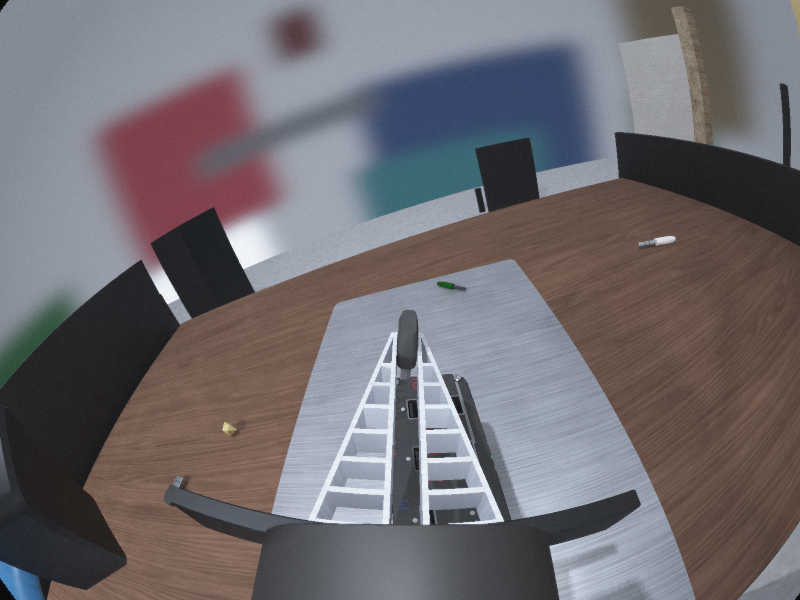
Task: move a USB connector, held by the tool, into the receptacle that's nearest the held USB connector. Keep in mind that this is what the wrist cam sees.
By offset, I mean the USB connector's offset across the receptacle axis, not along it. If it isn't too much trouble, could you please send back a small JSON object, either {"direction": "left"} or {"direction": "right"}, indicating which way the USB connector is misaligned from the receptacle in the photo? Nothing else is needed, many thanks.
{"direction": "left"}

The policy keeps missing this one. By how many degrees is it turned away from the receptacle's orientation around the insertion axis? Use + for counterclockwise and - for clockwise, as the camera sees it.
-5°

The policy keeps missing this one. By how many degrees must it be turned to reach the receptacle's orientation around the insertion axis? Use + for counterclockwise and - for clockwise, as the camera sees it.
5°

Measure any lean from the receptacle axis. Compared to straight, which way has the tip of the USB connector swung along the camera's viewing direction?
Away from the camera

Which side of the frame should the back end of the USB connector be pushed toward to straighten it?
Left
